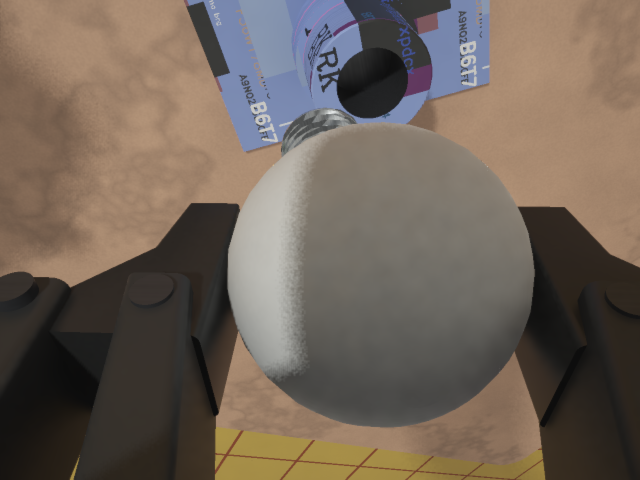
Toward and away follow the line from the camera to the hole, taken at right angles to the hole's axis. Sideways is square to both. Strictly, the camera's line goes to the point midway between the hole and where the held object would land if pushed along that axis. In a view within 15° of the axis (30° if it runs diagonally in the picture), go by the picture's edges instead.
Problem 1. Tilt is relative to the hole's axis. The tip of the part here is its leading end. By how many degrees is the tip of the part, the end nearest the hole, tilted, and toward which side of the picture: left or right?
4° to the left
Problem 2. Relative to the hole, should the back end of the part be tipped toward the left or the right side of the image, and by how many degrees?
Toward the left side, 4 degrees
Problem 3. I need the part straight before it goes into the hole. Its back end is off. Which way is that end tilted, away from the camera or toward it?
Toward the camera.
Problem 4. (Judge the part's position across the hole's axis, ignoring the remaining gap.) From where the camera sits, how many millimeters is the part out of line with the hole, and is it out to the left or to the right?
15 mm, to the left
